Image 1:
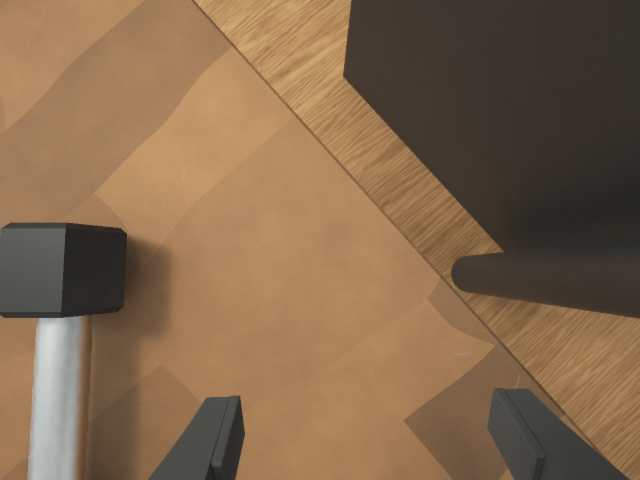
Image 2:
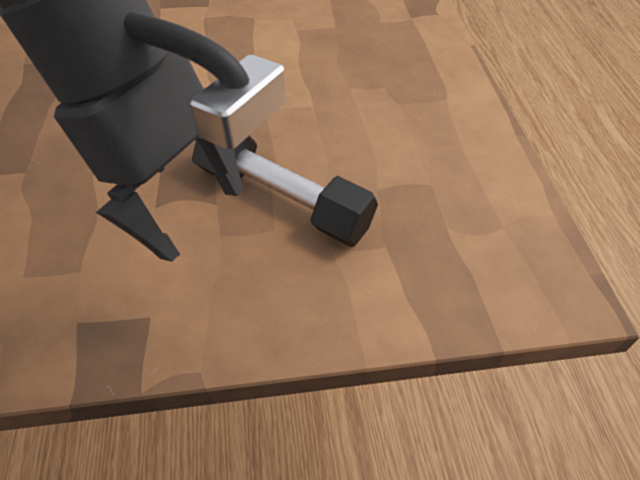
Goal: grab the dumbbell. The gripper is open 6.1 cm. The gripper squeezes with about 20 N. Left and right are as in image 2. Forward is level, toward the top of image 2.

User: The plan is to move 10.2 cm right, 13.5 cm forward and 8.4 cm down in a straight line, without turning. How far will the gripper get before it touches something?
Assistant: About 17.5 cm
